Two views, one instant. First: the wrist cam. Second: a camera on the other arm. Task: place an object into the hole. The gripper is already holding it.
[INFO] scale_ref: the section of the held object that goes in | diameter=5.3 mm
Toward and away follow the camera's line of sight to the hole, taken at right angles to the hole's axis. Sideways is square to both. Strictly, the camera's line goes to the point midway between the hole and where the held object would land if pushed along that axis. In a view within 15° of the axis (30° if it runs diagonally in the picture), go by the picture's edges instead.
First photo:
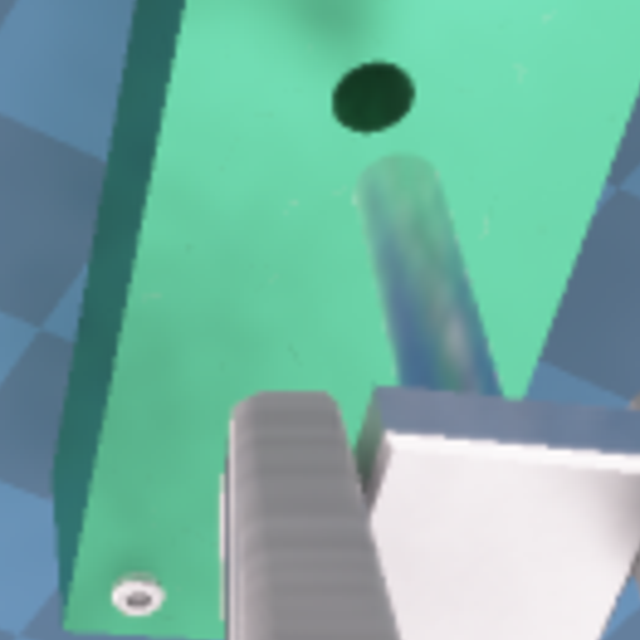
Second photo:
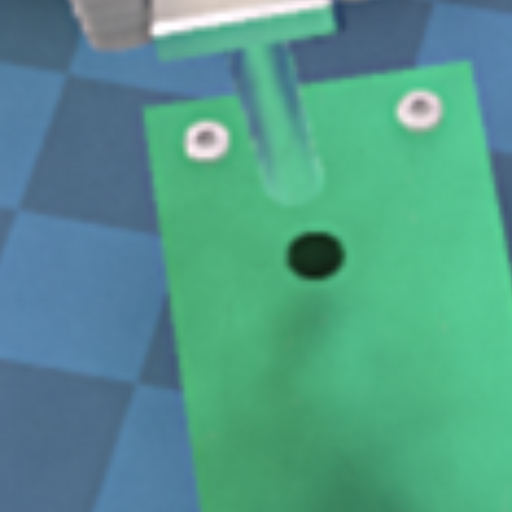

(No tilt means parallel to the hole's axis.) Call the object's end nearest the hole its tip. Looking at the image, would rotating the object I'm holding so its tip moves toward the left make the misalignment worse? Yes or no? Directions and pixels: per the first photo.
No
